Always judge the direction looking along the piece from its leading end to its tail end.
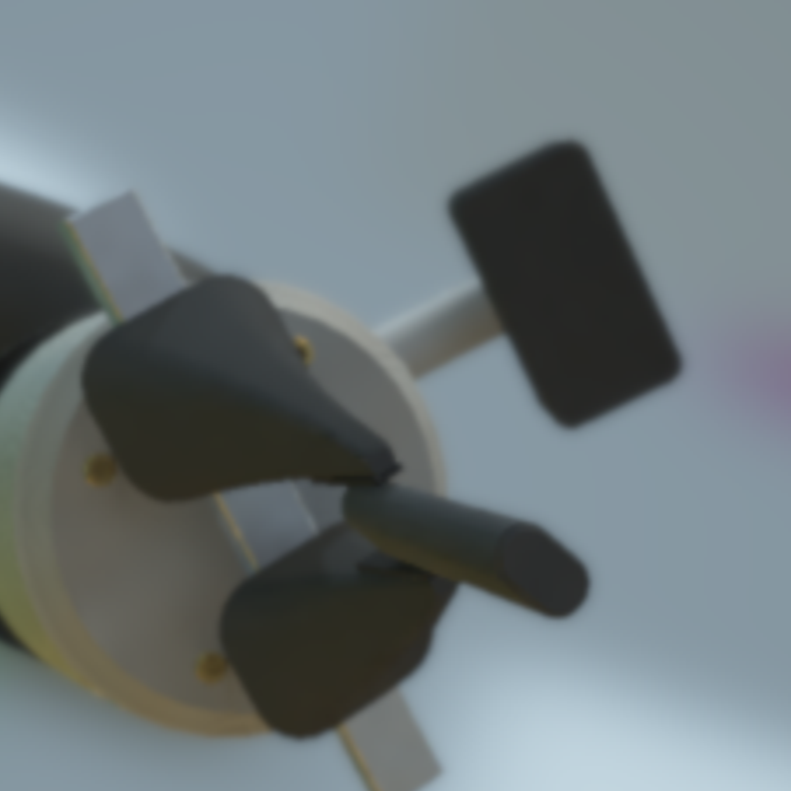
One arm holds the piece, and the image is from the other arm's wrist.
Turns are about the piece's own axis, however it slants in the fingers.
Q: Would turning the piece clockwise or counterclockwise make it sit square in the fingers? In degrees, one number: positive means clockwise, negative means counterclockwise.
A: +24
